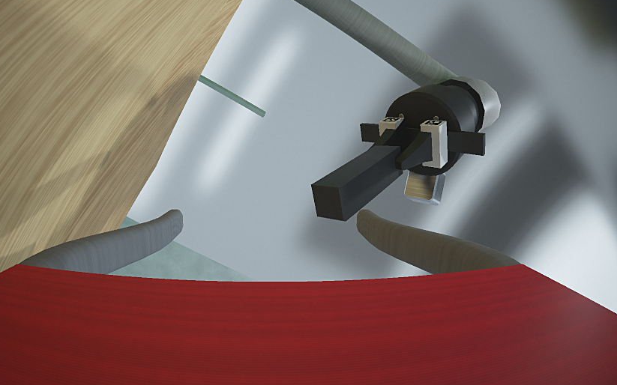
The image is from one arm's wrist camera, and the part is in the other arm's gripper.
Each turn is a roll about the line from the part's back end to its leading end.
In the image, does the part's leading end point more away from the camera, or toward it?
Toward
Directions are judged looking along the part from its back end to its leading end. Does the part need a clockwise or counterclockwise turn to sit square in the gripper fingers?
Counterclockwise
